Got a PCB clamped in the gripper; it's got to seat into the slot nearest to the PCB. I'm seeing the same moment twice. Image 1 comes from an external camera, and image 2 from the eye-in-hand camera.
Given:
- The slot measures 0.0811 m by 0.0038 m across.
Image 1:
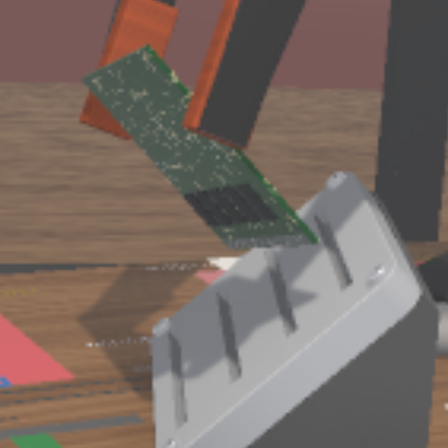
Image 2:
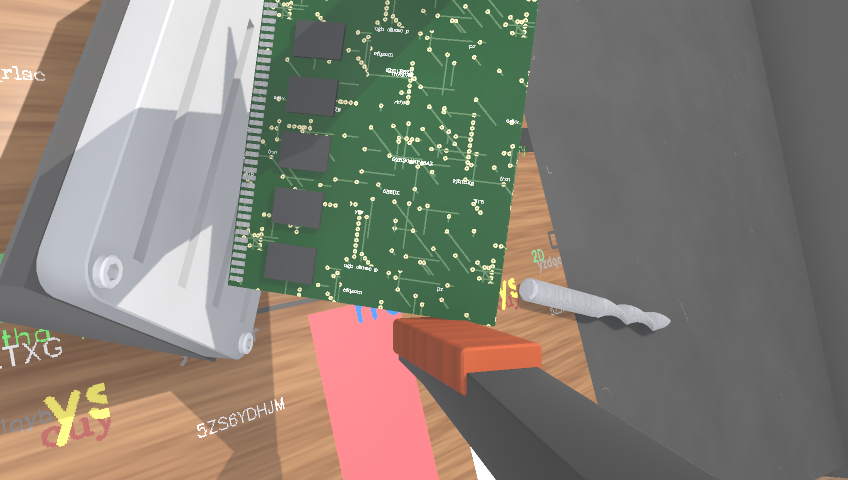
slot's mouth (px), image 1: (279,287)
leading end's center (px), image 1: (271,245)
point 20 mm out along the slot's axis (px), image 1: (233,235)
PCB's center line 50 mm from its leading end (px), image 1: (155,112)
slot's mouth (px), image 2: (220,142)
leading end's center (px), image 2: (248,132)
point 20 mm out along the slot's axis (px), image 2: (291,145)
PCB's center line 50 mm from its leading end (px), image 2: (440,154)
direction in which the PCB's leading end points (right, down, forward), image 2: [-0.98, -0.13, 0.15]
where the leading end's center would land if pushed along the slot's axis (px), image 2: (209,130)
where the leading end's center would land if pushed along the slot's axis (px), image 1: (296,272)
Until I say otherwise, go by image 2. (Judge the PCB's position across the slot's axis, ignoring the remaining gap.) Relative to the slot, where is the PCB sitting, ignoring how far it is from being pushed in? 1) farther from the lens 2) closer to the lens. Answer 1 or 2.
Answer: 2
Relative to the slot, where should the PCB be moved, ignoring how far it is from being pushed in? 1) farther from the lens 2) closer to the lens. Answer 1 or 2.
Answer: 1
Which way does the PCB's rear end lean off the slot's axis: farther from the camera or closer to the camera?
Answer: closer
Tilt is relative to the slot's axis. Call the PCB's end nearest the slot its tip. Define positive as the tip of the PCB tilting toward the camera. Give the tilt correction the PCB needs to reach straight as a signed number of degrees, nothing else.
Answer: 2
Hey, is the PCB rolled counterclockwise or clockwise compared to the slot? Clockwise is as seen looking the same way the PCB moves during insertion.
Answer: counterclockwise
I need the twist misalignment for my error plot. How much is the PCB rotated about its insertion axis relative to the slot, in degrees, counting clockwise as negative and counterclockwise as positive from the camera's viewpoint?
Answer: 21°
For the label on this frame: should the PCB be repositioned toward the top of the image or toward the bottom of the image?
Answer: Bottom
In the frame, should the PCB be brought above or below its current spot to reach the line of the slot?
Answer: Below
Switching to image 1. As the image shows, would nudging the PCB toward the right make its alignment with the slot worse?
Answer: Yes
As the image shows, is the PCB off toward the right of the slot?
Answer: Yes
